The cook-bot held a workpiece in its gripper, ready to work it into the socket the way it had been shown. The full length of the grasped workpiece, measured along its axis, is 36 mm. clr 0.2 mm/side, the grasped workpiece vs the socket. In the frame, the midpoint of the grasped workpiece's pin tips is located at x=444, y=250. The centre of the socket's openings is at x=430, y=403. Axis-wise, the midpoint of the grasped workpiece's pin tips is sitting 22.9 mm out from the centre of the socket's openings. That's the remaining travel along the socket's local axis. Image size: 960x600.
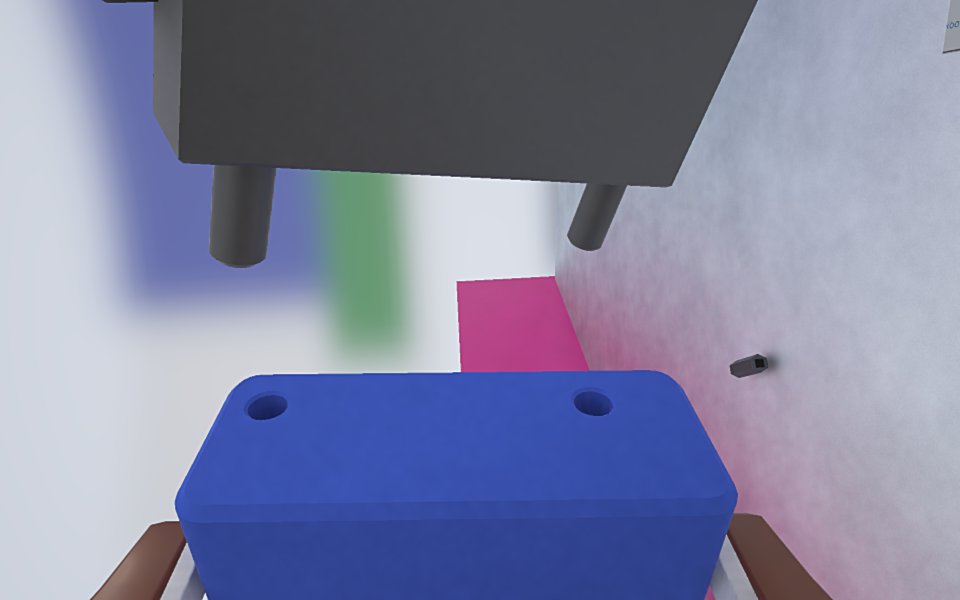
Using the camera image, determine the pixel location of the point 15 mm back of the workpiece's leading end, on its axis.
x=484, y=107
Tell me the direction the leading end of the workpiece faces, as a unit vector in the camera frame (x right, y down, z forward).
[-0.26, 0.84, 0.48]
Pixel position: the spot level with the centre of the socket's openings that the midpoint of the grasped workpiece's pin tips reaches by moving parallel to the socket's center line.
x=447, y=417
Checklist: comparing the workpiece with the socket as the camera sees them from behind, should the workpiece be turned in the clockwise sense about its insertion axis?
Yes
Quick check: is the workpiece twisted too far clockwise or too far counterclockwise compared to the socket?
counterclockwise
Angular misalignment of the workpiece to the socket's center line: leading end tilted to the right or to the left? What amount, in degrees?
15° left
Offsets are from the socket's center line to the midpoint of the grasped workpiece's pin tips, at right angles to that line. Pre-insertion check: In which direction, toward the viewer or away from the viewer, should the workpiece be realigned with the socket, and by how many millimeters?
Away from the viewer, 3 mm
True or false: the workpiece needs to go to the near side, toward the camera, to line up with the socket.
False
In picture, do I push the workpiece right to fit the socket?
No
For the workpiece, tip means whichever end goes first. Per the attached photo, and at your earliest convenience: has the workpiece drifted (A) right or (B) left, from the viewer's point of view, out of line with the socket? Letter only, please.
A
